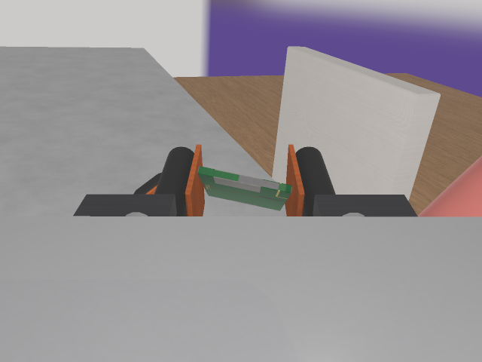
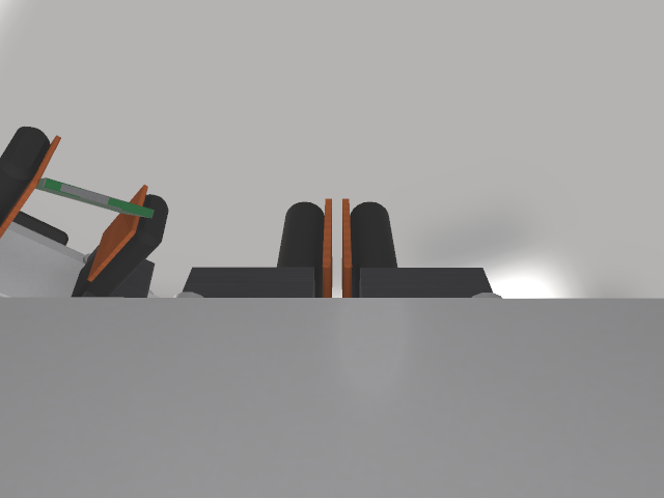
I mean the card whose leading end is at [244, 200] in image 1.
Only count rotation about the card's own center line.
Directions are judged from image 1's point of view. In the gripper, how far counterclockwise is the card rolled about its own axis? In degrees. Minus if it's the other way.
-12

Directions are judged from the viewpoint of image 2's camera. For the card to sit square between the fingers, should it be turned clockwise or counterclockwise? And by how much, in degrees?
12° clockwise

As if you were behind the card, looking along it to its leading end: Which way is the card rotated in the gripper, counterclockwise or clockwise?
clockwise

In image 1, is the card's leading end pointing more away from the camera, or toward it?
away

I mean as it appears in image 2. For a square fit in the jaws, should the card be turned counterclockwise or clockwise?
clockwise
